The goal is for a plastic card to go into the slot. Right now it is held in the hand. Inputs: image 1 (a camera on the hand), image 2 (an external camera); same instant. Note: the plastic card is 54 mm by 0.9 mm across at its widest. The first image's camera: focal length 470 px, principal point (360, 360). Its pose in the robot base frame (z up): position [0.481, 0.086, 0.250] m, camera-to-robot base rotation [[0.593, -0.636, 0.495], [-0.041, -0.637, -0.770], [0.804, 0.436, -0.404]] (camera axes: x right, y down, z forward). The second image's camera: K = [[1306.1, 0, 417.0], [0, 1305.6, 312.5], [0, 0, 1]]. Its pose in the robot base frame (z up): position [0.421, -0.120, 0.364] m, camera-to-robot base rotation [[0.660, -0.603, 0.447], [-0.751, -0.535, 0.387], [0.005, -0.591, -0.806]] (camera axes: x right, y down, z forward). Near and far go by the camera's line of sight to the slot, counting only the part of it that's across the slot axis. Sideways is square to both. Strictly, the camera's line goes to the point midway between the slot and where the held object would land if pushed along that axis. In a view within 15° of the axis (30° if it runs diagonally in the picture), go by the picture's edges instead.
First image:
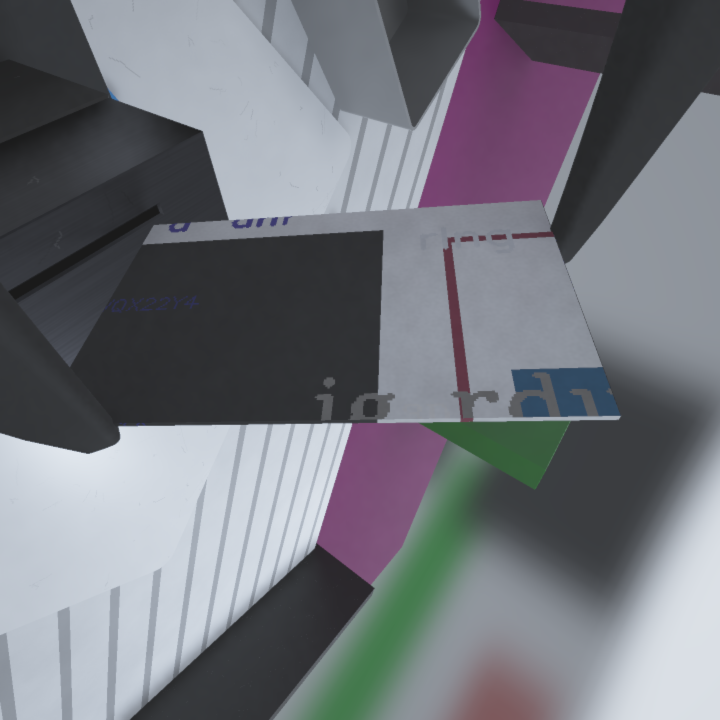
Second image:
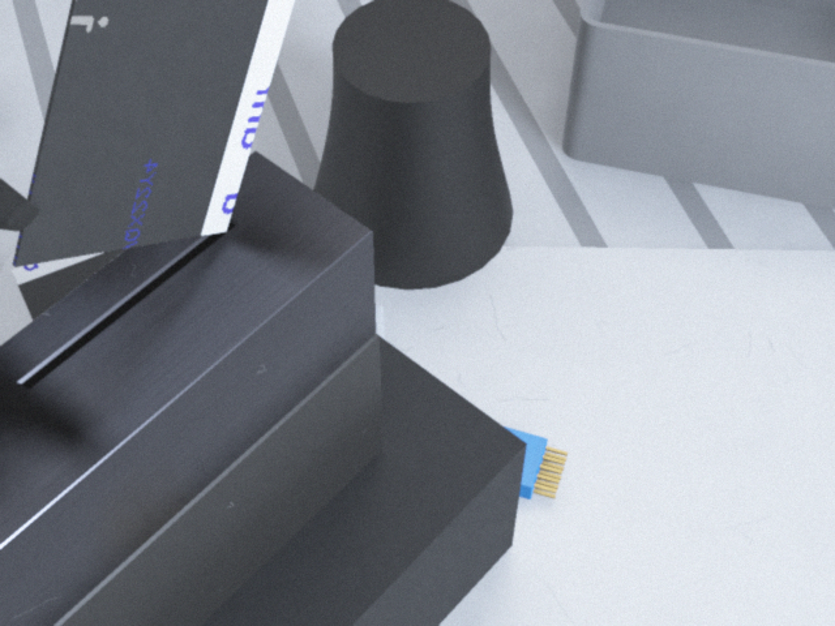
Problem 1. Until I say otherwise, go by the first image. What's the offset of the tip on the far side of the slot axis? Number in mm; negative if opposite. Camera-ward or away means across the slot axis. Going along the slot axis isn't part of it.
1.7

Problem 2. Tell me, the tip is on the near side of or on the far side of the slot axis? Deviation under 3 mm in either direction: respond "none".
none

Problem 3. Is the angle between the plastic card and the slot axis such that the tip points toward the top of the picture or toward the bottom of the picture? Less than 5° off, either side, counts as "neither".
Down

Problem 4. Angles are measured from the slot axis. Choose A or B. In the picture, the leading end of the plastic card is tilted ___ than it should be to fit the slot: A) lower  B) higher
A

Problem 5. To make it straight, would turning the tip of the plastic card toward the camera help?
No

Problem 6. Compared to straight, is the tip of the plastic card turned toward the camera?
Yes
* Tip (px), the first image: (106, 307)
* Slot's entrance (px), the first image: (50, 274)
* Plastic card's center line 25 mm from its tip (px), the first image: (231, 301)
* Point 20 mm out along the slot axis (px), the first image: (108, 313)
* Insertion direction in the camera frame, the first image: [-0.80, -0.44, 0.40]
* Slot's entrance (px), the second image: (133, 299)
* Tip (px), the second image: (128, 247)
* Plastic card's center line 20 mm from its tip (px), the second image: (153, 152)
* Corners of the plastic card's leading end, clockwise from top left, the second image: (18, 264), (218, 230), (221, 232), (21, 266)
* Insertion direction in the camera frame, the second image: [-0.01, 0.59, 0.81]
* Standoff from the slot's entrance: 16.4 mm
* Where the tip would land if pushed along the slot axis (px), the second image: (142, 298)
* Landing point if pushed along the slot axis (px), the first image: (60, 276)

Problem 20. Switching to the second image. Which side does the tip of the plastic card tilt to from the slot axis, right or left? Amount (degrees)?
Left, 26.7°
